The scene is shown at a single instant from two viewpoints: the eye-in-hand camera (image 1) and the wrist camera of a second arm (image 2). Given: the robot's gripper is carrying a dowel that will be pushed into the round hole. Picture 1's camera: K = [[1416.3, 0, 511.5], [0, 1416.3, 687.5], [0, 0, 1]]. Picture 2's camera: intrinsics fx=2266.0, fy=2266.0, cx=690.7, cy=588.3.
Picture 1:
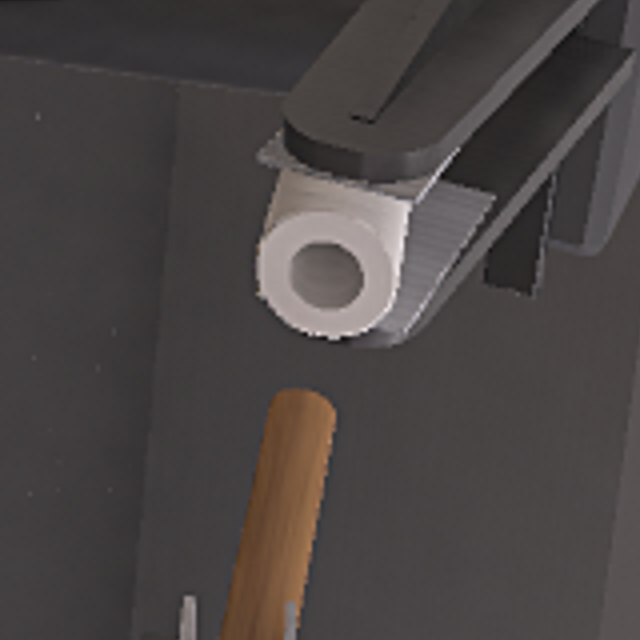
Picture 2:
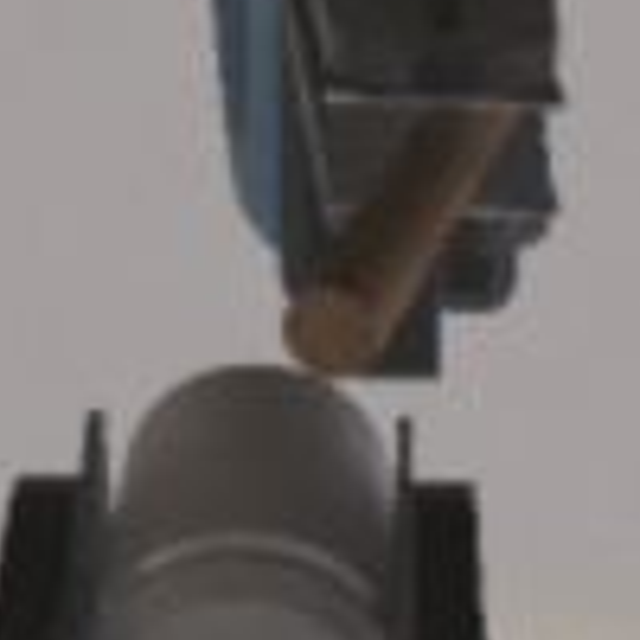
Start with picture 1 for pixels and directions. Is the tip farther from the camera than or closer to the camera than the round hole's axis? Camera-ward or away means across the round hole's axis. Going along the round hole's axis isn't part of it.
Farther
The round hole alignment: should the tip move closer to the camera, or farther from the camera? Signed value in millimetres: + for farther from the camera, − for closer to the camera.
-4
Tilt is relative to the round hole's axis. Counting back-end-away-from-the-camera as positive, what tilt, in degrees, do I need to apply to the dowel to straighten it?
-15 degrees
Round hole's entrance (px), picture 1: (326, 276)
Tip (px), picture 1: (302, 411)
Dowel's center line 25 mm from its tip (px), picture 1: (266, 592)
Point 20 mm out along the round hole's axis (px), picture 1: (306, 365)
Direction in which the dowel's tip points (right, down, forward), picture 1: [0.08, -0.86, 0.50]
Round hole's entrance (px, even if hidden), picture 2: (259, 479)
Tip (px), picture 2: (329, 335)
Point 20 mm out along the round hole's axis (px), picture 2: (270, 349)
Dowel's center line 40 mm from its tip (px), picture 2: (449, 145)
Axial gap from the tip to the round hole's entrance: 23 mm
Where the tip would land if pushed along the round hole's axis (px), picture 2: (324, 483)
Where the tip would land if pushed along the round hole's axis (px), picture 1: (325, 307)
